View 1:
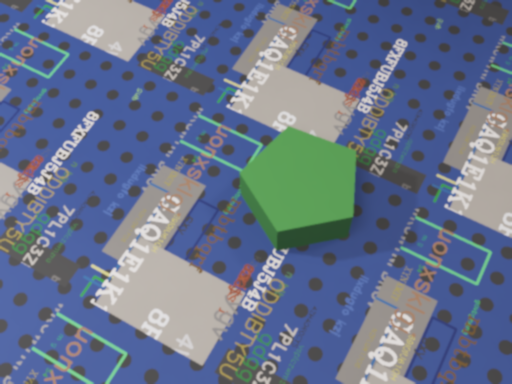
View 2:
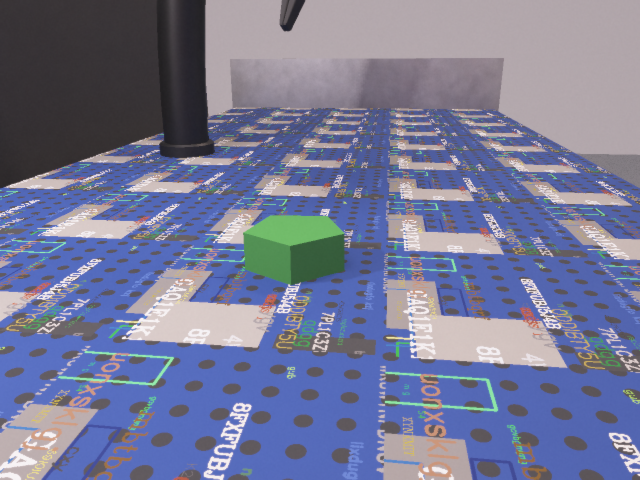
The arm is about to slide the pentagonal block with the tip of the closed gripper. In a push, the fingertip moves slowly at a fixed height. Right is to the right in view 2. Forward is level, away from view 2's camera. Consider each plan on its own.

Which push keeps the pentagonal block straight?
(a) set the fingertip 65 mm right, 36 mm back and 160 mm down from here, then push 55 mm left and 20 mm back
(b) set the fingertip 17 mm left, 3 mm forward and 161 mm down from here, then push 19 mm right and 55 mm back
(b)

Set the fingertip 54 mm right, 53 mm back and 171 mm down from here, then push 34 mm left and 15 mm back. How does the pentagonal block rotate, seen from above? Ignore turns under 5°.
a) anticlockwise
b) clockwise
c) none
c

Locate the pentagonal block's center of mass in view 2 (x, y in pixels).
[295, 246]

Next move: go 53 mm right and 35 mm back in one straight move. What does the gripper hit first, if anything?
Nothing

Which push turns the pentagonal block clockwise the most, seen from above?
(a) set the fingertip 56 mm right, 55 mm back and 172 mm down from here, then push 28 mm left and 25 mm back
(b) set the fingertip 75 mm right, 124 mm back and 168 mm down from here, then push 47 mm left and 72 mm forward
(a)
